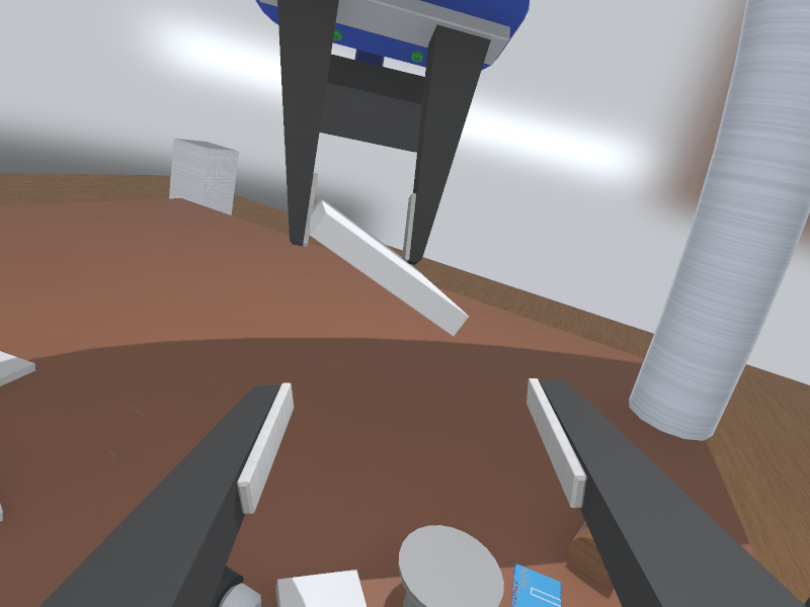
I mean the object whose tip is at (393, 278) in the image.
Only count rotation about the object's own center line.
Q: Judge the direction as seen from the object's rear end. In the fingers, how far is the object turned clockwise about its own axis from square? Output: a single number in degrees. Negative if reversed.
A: -26
